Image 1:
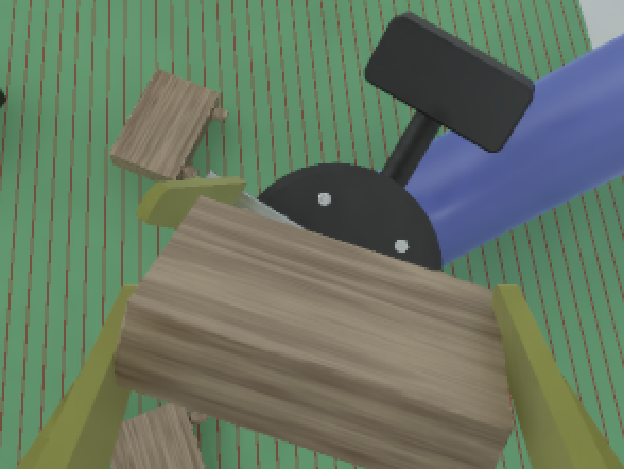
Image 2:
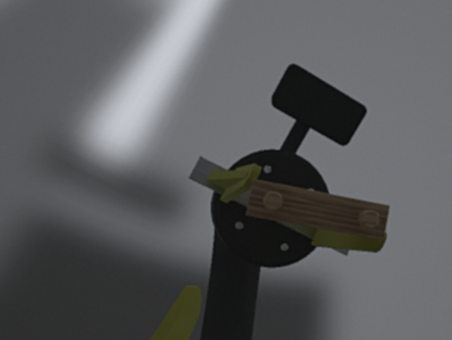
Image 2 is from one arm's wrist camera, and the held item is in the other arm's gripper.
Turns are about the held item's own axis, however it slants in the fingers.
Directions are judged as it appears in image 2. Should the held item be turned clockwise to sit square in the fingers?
Yes

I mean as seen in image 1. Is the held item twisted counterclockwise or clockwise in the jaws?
Clockwise

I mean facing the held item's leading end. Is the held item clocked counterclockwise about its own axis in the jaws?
Yes
